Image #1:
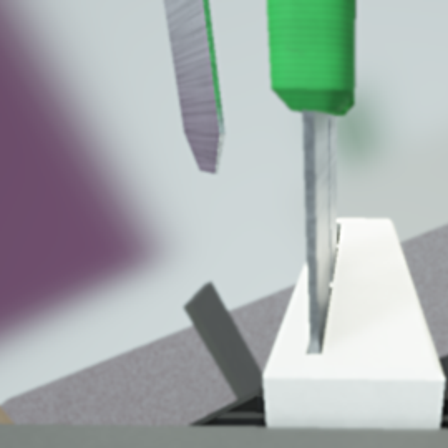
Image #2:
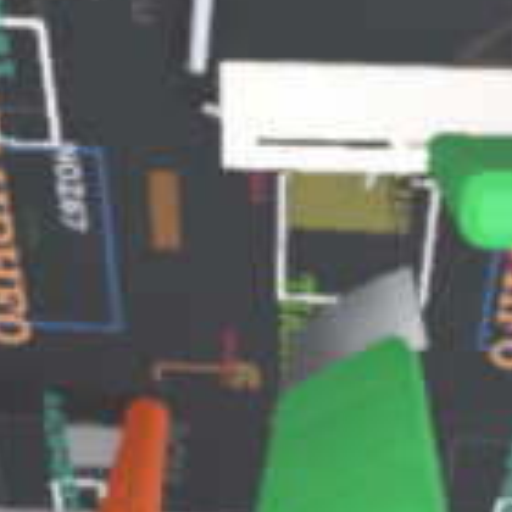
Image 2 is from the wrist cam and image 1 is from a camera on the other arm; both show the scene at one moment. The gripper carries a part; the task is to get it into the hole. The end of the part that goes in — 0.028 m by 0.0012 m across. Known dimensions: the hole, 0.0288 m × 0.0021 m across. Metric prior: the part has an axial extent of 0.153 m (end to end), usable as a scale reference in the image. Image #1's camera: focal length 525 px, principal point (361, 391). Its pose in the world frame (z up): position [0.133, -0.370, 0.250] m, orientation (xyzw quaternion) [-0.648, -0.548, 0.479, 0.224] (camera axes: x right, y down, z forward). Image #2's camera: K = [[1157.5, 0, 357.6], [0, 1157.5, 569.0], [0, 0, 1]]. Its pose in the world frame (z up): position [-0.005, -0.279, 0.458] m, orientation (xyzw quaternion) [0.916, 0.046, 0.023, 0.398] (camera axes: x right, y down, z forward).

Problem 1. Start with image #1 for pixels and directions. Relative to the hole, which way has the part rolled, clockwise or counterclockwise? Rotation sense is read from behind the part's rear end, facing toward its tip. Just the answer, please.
Counterclockwise
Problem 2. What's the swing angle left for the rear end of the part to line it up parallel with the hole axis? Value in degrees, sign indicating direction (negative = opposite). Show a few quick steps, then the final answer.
Tip at (208, 172)
20 mm back along its center line: (193, 69)
If it were straight, that would be at (197, 69)
The difference has a component of 3.5 px left
At about 4.96 px/mm, that's 3.5 / 4.96 = 0.7 mm
Its rear end leans asin(0.7 / 20) = 2° that way, so its tip points right
Answer: -2
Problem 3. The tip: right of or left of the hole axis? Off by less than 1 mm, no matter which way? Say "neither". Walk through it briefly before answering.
Tip at (208, 172), hole at (336, 232)
Gap along the axis ≈ 13.8 mm
Pushed straight in, it lands at (214, 235)
Its miss has a component of 122.0 px left
Scale that way ≈ 4.15 px/mm
Offset = 122.0 / 4.15 = 29.4 mm
Answer: Left
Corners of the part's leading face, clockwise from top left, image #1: (199, 170), (202, 170), (217, 174), (214, 174)
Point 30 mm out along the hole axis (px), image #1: (336, 94)
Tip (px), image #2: (350, 294)
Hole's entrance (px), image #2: (325, 143)
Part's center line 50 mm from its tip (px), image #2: (349, 360)
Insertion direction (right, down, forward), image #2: [0.00, -0.40, 0.92]
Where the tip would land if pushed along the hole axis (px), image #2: (351, 283)
